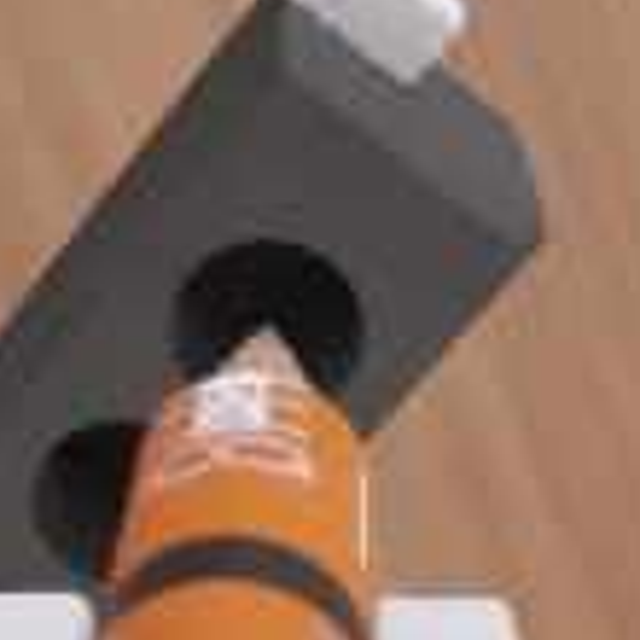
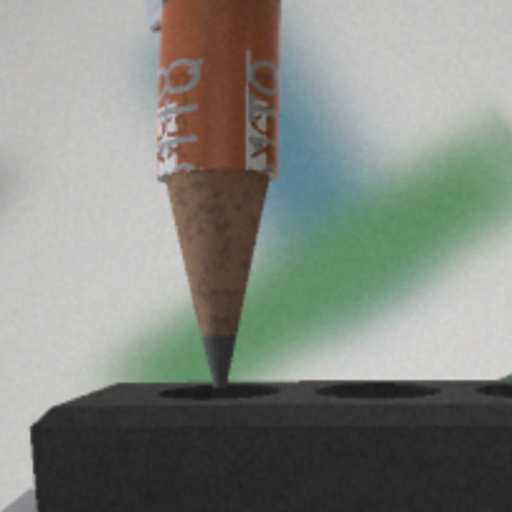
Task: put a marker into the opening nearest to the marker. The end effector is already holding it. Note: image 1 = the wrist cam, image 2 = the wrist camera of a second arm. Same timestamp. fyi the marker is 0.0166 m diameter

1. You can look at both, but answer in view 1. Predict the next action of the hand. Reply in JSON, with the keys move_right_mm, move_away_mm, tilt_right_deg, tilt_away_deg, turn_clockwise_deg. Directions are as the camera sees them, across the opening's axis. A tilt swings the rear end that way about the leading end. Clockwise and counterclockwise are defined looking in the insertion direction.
{"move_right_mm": 0.0, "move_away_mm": 0.0, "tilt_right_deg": 0, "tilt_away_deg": 0, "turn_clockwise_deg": 0}
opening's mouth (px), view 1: (266, 332)
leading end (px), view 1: (266, 334)
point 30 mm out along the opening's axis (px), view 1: (250, 483)
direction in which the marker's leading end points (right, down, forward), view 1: [0.00, -0.46, 0.89]
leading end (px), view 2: (220, 386)
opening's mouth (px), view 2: (220, 391)
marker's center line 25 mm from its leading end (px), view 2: (217, 203)
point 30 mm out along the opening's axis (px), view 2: (217, 172)
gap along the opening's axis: 1 mm
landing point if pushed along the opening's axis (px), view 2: (220, 391)
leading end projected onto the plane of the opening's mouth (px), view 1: (266, 332)
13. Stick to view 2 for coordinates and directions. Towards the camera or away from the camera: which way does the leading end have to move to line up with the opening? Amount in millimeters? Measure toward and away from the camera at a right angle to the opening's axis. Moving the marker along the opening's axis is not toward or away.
0 mm
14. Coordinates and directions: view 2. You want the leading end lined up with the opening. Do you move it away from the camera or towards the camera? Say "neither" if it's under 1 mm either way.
neither
